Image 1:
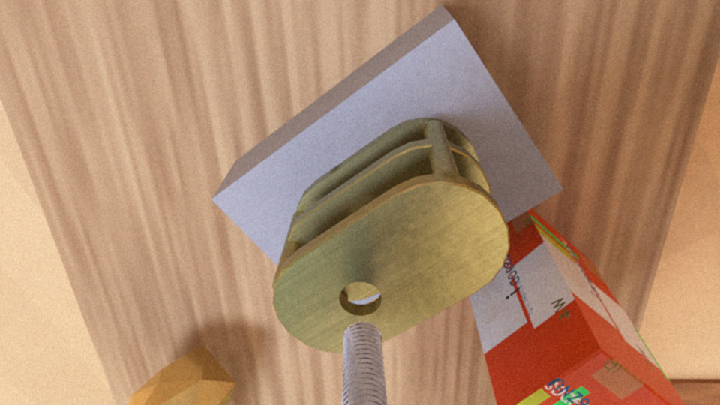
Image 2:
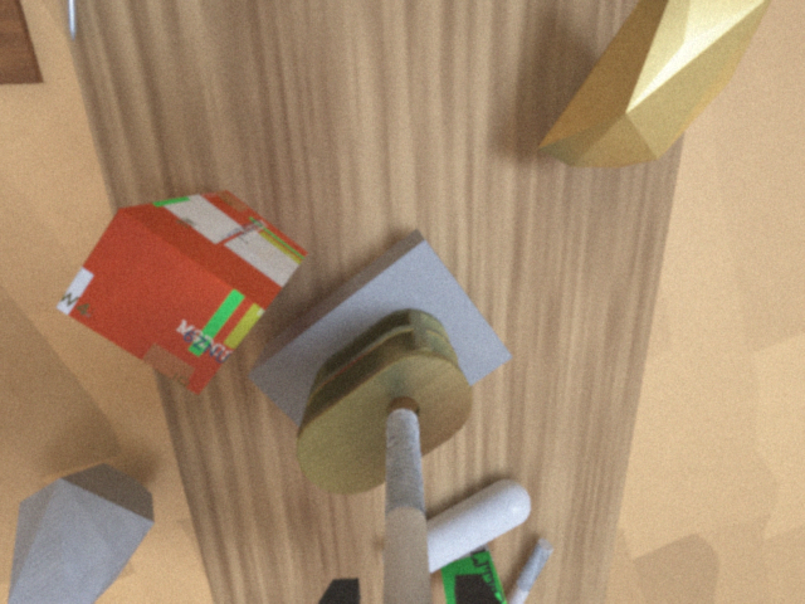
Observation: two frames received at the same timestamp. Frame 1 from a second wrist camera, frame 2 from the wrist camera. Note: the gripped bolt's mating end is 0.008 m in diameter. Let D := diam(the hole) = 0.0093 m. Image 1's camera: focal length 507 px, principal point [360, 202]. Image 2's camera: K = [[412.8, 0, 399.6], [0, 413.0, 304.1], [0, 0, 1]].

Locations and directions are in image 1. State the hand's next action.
Swing the gripped bolt's tail end 2° left and 5° farther from the camera, pivoting on its tip. Shift the gripped bolt 1 mm left and 3 mm closer to the camera. Then guide it straight in.
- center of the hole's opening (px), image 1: [360, 299]
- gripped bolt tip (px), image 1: [362, 336]
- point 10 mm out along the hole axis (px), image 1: [358, 330]
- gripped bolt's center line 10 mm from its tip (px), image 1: [363, 370]
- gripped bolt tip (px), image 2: [402, 420]
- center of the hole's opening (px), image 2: [403, 410]
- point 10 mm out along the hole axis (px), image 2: [405, 433]
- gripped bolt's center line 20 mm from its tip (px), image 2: [404, 483]
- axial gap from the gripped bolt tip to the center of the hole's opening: 9 mm
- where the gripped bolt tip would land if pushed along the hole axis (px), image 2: [400, 402]
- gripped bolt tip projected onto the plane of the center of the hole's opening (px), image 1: [363, 308]

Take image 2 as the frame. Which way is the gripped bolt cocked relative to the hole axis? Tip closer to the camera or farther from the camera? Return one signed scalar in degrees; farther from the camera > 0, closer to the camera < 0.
-4
